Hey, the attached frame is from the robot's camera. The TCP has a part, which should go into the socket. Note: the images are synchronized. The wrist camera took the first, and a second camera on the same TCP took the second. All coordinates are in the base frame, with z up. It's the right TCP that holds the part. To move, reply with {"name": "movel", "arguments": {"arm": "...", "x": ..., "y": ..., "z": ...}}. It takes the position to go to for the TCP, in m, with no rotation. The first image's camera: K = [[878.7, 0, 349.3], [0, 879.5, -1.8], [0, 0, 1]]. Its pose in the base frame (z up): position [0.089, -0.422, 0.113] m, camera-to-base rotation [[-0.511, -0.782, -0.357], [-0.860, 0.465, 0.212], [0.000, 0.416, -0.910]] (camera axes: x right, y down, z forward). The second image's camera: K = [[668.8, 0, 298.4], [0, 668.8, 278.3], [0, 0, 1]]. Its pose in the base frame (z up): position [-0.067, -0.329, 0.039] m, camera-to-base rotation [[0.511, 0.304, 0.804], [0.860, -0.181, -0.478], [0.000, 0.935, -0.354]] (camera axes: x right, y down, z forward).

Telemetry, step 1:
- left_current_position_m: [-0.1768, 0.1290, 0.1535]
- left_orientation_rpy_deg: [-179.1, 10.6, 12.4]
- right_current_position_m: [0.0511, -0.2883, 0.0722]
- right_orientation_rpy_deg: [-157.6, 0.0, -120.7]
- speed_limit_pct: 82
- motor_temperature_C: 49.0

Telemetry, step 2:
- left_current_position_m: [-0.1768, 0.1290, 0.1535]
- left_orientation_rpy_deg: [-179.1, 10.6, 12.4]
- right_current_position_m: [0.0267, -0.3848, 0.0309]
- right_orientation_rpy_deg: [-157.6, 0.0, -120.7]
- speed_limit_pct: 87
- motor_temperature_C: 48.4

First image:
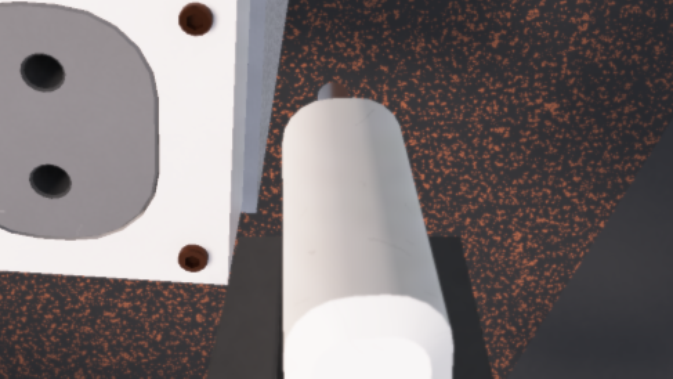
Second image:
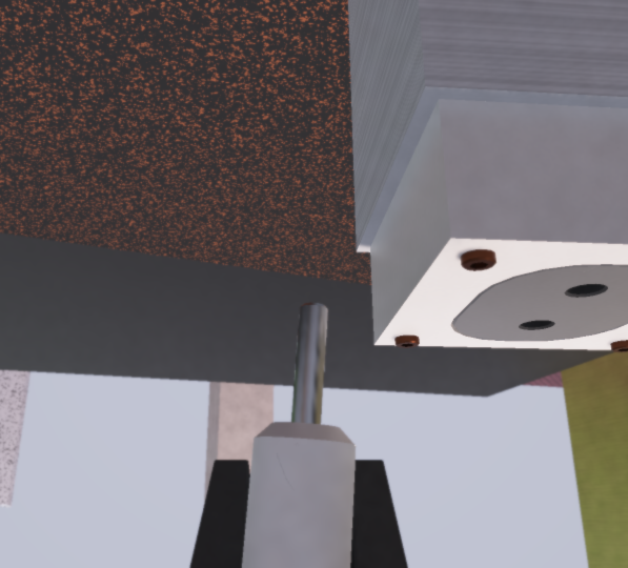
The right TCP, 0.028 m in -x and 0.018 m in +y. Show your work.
Now at [0.0267, -0.3848, 0.0309]
Move by [-0.0280, 0.0180, 0.0000]
x: 0.0267 - 0.0280 = -0.0013
y: -0.3848 + 0.0180 = -0.3668
z: 0.0309 + 0.0000 = 0.0309
Final answer: {"name": "movel", "arguments": {"arm": "right", "x": -0.0013, "y": -0.3668, "z": 0.0309}}
